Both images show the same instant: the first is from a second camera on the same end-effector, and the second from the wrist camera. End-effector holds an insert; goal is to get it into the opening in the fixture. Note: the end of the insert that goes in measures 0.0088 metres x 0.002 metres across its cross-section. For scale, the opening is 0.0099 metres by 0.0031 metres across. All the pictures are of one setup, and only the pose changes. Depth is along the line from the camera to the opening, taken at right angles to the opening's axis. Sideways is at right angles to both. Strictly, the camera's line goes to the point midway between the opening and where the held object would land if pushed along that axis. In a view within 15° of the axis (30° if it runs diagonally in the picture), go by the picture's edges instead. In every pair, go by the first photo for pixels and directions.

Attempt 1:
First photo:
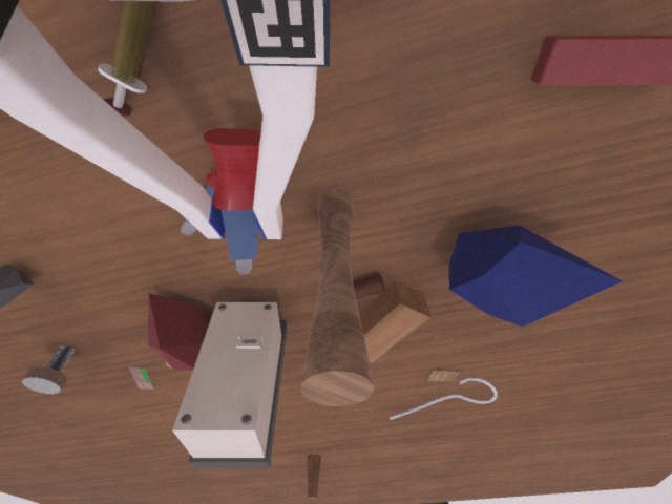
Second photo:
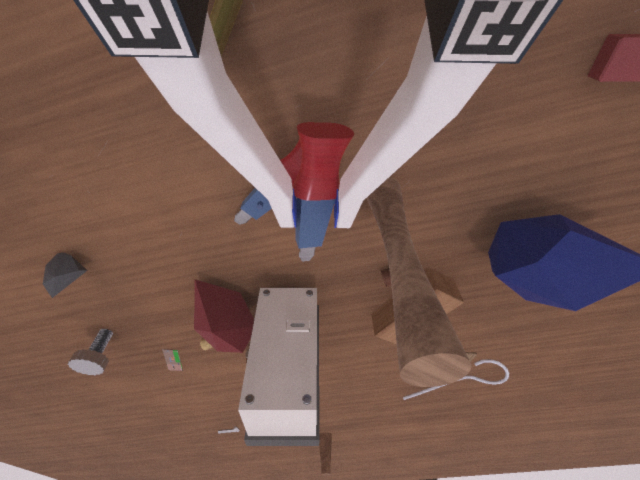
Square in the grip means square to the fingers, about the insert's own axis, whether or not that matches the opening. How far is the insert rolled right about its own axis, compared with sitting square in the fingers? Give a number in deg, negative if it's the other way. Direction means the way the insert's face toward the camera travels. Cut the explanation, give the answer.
16
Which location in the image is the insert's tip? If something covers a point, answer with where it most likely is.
(244, 273)
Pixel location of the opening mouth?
(249, 341)
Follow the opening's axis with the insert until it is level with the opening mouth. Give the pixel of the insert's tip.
(259, 338)

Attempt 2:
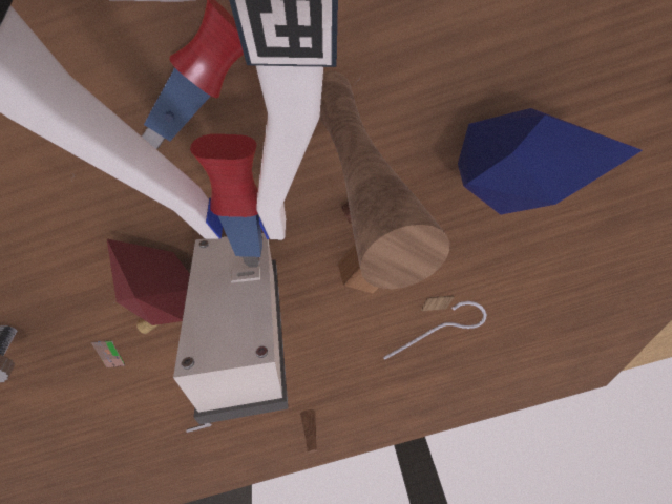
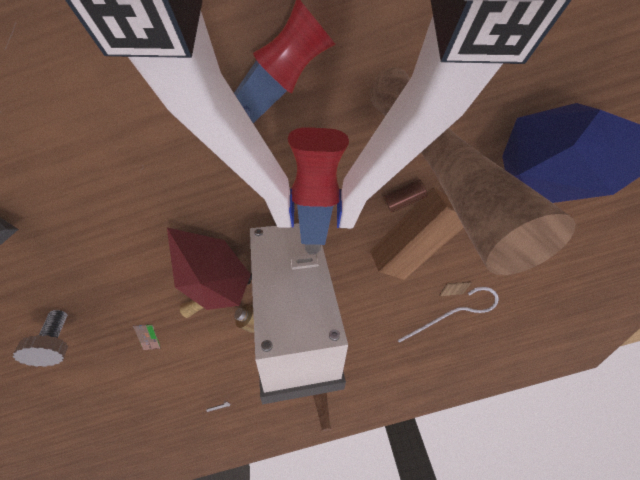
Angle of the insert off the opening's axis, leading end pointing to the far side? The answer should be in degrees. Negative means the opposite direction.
6
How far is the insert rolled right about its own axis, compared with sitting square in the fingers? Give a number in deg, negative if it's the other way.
0
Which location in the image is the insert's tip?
(253, 266)
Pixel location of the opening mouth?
(245, 273)
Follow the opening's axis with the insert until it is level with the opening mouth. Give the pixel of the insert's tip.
(254, 272)

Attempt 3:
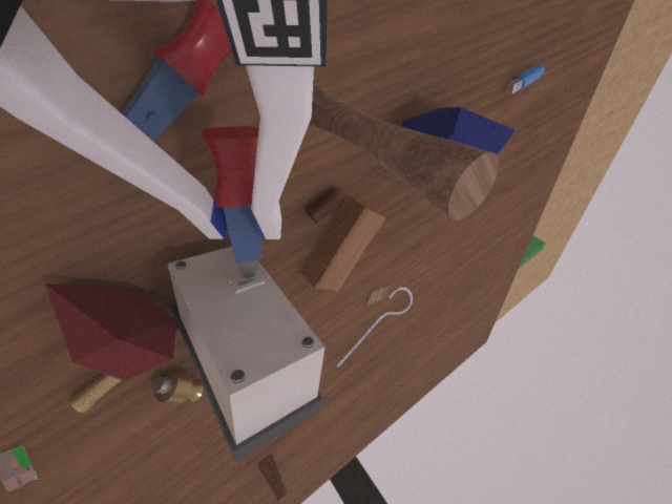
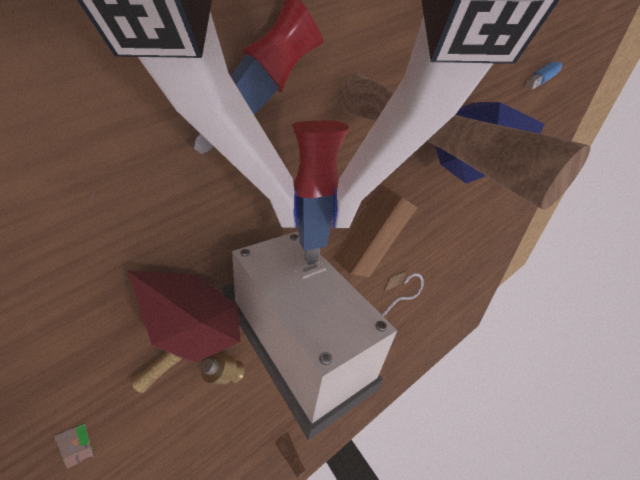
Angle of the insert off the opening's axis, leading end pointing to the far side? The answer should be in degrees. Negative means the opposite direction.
-2
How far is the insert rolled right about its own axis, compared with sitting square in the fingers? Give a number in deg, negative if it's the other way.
22
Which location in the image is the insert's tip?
(249, 276)
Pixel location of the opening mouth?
(246, 281)
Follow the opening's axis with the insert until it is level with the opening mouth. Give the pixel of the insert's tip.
(249, 277)

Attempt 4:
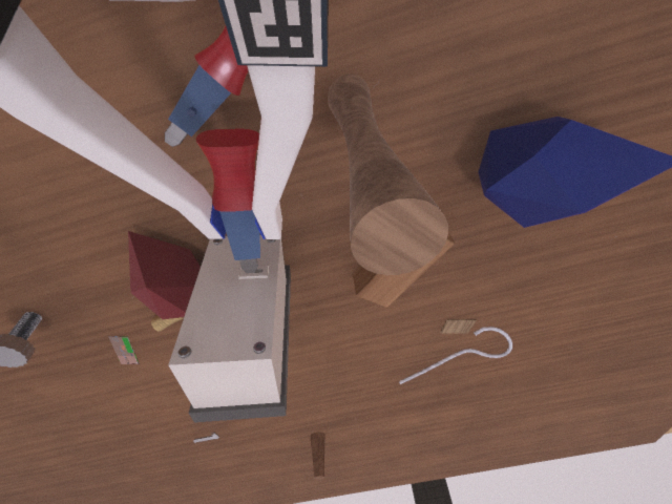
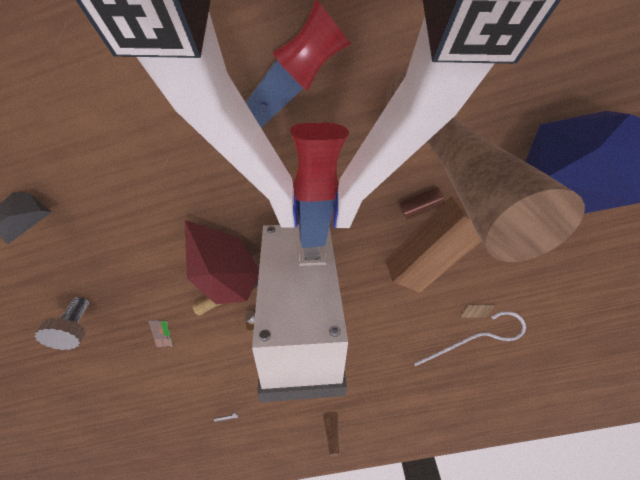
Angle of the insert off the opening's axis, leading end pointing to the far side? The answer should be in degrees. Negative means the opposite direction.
3
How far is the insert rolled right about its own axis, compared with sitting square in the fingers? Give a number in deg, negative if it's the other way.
11
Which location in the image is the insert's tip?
(250, 272)
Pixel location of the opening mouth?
(253, 271)
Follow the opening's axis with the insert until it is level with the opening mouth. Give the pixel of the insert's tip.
(251, 276)
